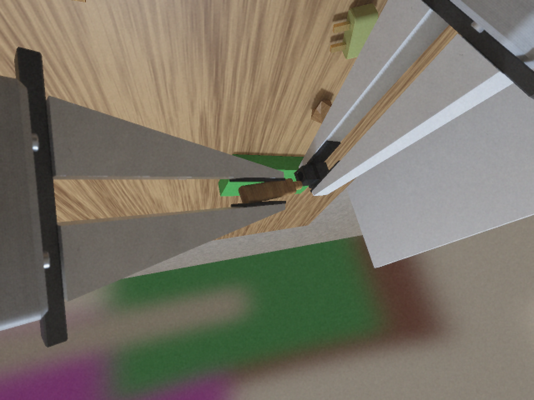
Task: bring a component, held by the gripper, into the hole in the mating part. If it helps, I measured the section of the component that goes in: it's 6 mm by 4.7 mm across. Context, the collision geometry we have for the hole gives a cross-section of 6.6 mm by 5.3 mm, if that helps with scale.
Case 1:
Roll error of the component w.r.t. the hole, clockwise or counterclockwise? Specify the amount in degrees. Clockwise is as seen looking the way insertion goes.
Can't tell exactly from this view: somewhere between 41 degrees clockwise and 1 degree counterclockwise. A closer look or another angle would help.

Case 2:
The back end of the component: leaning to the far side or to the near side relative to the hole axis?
near side

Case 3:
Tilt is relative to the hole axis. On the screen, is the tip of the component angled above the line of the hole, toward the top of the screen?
Yes

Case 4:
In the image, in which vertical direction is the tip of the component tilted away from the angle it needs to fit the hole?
Up
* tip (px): x=299, y=185
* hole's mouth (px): x=299, y=176
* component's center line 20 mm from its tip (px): x=278, y=188
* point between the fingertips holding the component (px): x=278, y=191
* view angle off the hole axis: 50 degrees
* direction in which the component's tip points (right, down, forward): [0.72, -0.18, 0.67]
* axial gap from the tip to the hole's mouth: 2.2 mm
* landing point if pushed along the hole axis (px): x=301, y=184
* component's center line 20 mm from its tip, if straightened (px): x=275, y=186
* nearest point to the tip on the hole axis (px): x=297, y=176
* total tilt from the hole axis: 10 degrees
